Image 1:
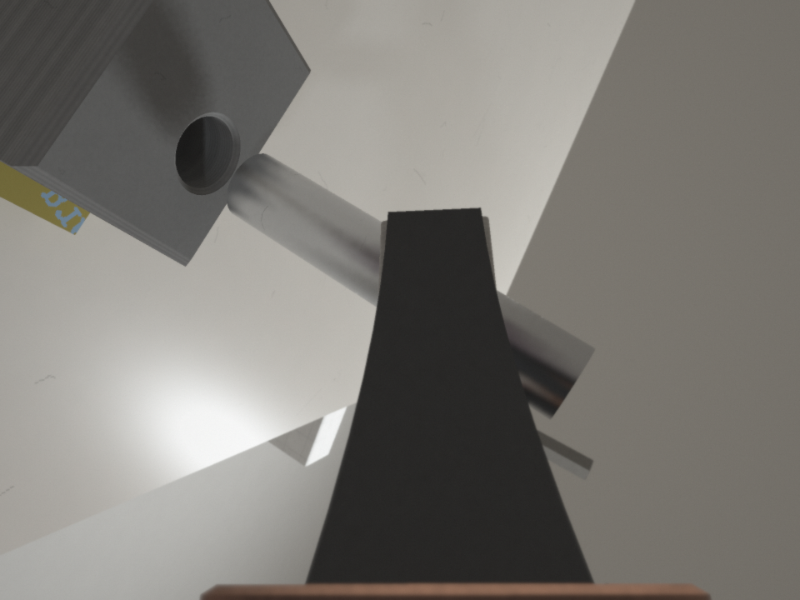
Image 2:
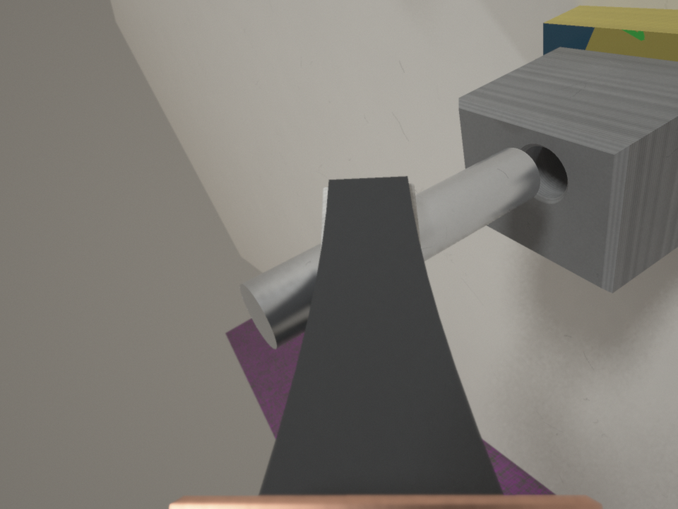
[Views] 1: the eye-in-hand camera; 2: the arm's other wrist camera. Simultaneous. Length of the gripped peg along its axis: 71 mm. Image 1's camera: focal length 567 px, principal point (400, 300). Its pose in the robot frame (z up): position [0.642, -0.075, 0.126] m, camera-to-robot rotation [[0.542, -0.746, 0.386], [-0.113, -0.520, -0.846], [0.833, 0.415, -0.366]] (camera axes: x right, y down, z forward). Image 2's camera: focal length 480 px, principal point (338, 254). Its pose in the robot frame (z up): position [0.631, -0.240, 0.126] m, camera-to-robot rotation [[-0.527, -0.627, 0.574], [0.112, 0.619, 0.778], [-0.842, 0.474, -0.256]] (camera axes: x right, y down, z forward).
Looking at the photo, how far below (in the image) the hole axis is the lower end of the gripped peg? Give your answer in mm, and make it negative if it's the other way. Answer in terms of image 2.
-3.0

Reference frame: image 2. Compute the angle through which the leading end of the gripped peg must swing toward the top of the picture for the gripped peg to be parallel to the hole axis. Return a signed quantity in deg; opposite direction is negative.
1

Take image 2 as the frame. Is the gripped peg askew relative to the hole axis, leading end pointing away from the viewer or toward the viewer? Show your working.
If it were straight, the gripped peg would be seen about 53° from end-on
It's seen about 46° from end-on
Its rear end leans 53 - 46 = 7° toward the viewer, so its leading end points away from the viewer
So: away

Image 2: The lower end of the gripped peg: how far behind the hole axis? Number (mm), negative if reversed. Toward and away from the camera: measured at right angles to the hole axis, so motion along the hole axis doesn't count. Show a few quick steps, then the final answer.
Image 2: leading end at (515, 174), hole at (540, 174)
Image 1: leading end at (252, 185), hole at (209, 154)
Let g be the gap along the axis, d the offset away from image 2's camera, and s the offset downward in image 2
s ≈ -3.0 mm
In image 2 it looks 4.7 mm out along the axis: 0.78 g + 0.63 d + 0.01 s = 4.7
In image 1 it looks 2.0 mm across the axis (down is positive): -0.9 d + 0.45 s = 2.0
Solving: g = 9.1 mm, d = -3.7 mm
So: -3.7
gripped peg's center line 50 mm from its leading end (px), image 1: (463, 316)
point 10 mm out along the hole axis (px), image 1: (246, 171)
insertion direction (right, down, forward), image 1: [-0.83, -0.42, 0.37]
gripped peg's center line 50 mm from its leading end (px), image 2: (349, 266)
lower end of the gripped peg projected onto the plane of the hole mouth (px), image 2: (543, 159)
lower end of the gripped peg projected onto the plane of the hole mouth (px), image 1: (220, 170)
